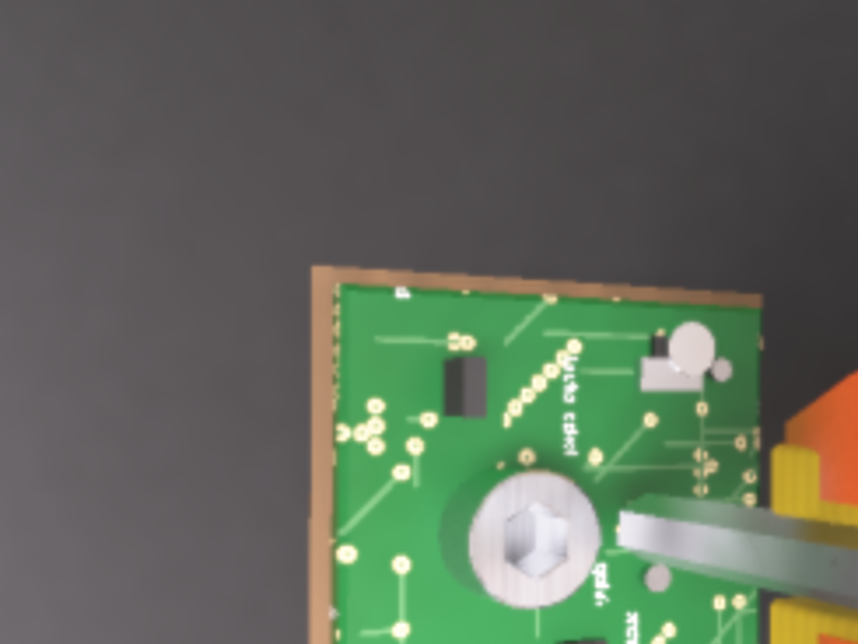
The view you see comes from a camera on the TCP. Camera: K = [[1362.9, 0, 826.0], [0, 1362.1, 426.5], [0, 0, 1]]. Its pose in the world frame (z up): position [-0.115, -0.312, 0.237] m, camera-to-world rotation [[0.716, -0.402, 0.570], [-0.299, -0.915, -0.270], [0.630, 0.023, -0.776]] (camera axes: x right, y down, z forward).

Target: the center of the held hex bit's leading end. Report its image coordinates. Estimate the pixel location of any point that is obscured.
x=644, y=526

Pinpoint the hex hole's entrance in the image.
x=538, y=540

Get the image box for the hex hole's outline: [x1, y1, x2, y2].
[506, 504, 568, 576]

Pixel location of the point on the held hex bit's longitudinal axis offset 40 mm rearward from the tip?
x=806, y=556

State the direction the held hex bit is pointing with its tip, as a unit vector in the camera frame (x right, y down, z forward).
[-0.52, -0.01, 0.85]

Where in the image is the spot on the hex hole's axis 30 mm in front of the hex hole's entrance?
x=653, y=566

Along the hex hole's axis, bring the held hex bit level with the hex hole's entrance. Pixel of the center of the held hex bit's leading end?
x=632, y=524

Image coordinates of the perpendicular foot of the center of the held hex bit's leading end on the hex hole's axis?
x=548, y=542

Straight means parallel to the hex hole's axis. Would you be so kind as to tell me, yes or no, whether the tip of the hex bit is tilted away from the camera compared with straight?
Yes

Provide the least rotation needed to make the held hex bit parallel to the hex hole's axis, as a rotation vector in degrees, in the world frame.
[2, 3, 0]

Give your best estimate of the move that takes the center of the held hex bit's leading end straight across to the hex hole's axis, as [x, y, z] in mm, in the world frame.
[-12.3, 3.9, -0.9]

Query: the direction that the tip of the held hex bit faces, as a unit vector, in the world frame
[0.12, -0.06, -0.99]

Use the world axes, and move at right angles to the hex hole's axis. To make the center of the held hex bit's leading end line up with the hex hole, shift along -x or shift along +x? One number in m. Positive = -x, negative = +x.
+0.012

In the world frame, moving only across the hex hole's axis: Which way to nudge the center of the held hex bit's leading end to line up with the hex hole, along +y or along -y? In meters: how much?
+y, 0.004 m

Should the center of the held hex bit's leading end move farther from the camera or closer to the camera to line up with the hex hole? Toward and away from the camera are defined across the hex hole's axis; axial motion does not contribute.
Closer
